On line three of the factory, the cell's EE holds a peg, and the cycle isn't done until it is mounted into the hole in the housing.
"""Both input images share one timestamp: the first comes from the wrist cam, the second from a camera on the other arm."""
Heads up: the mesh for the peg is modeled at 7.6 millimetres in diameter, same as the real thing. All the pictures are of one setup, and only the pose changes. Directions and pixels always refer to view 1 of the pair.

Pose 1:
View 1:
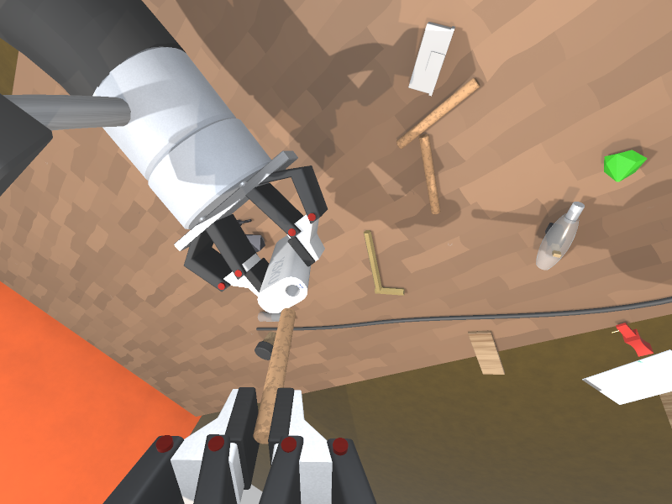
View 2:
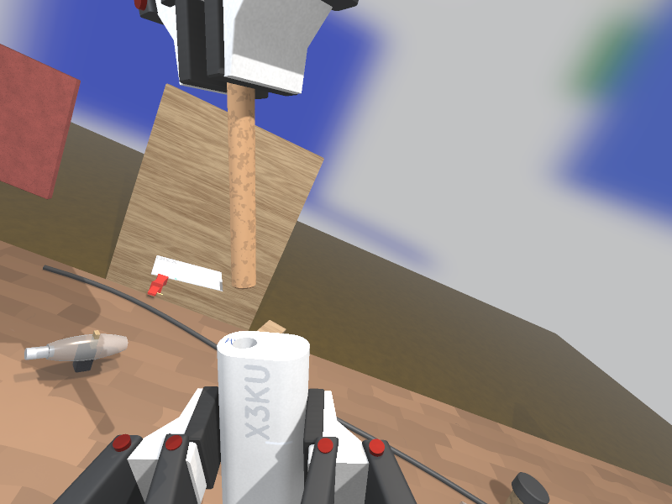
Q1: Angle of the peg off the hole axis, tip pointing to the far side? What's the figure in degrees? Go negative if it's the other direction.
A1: 0

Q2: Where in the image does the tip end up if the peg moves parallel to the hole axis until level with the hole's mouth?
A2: x=292, y=291

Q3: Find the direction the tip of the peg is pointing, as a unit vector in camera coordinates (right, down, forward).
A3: [0.00, -0.47, 0.88]

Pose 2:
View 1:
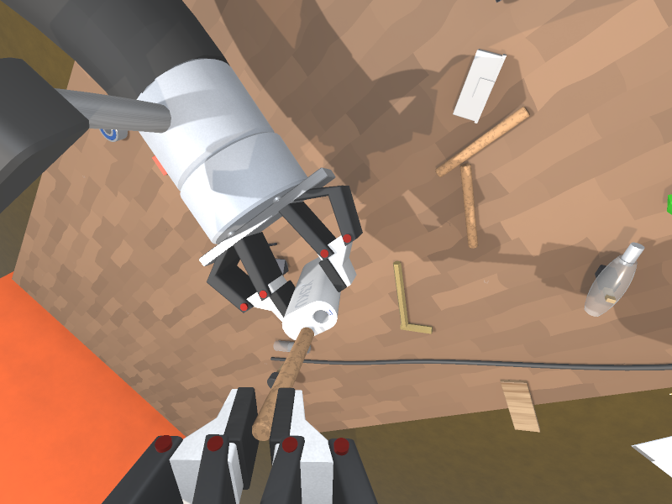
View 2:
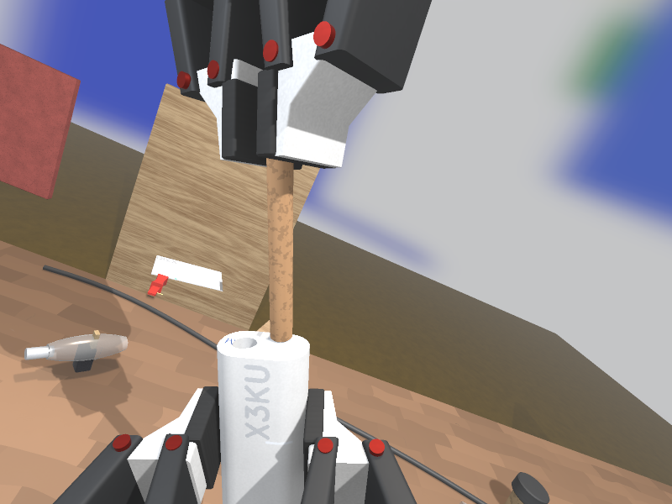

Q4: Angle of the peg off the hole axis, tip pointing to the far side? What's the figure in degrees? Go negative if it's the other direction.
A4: +5

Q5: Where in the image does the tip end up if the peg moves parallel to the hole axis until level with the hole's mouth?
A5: x=307, y=332

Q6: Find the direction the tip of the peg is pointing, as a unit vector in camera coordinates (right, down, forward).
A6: [0.15, -0.28, 0.95]

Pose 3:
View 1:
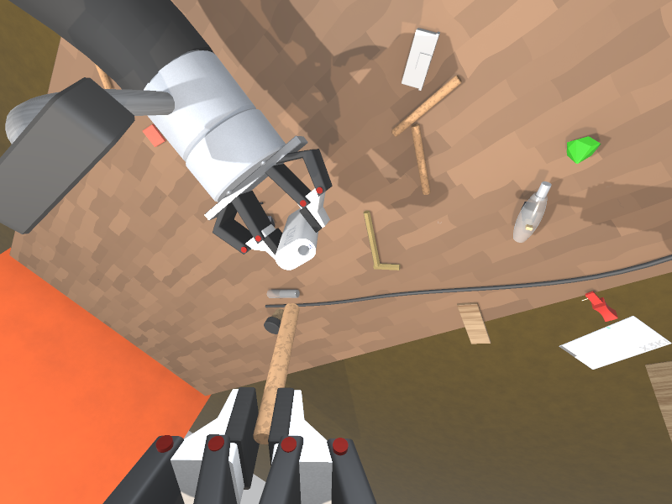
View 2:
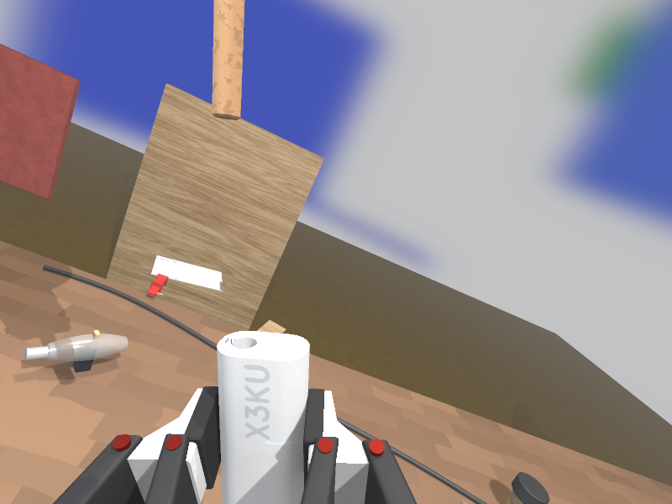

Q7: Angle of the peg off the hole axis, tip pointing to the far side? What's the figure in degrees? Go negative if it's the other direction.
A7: -3

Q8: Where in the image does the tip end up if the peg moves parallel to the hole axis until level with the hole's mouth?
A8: x=304, y=244

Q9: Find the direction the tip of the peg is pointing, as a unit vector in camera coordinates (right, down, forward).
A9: [0.04, -0.52, 0.86]
